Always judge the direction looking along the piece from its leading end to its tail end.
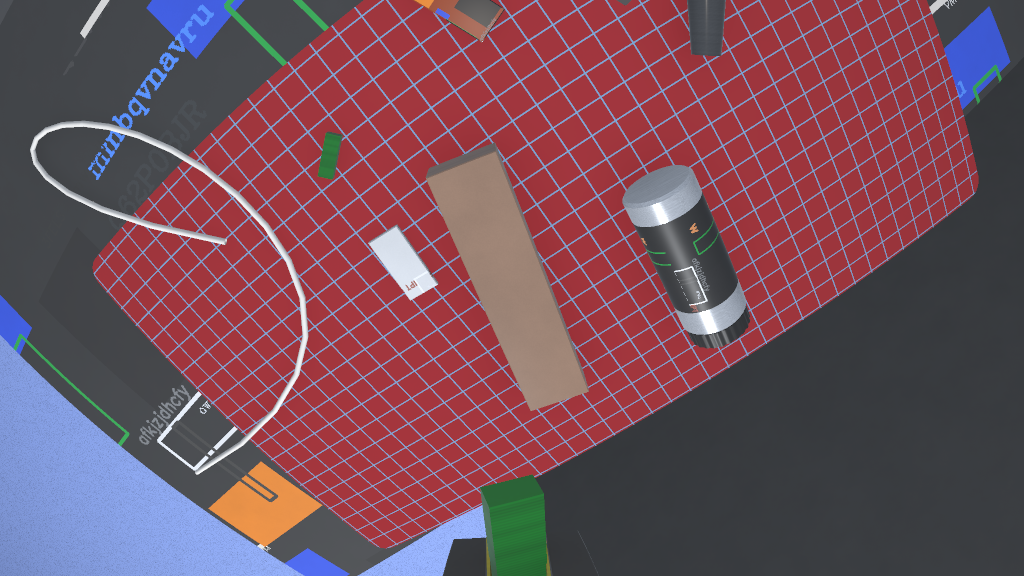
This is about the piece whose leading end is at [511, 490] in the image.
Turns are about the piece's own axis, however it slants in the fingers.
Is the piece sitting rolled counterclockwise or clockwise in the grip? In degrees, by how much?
counterclockwise, 15°
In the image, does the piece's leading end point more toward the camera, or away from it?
toward
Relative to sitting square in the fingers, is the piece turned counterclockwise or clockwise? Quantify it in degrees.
counterclockwise, 15°
